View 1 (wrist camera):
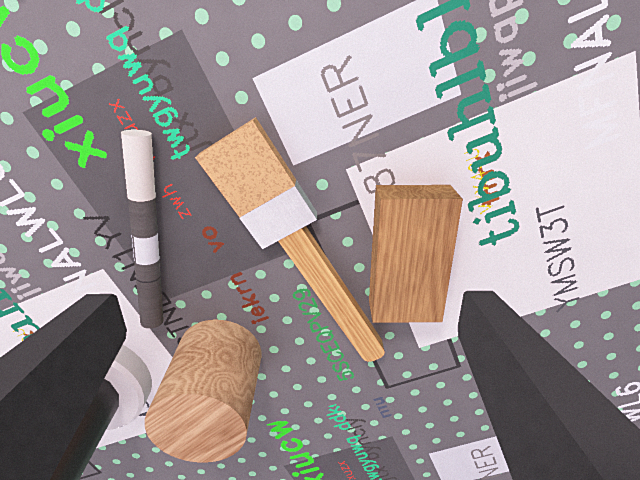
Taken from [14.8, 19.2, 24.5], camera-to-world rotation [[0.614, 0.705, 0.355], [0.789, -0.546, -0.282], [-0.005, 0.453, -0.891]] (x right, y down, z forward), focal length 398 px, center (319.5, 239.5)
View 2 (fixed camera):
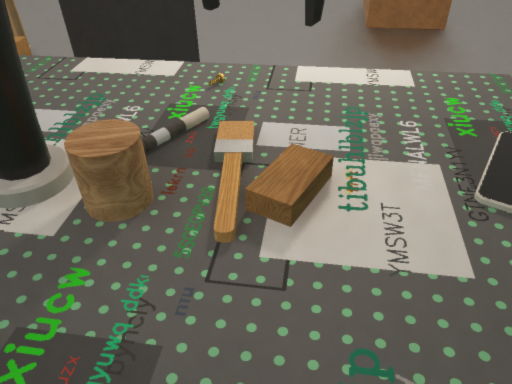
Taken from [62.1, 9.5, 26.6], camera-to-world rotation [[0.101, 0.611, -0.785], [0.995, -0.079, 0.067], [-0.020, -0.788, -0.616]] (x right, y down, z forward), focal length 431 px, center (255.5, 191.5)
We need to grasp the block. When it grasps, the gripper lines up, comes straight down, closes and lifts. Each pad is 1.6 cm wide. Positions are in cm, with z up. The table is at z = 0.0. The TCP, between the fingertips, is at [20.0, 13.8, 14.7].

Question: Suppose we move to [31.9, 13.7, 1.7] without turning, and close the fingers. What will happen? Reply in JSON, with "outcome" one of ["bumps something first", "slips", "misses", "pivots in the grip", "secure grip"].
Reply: {"outcome": "secure grip"}
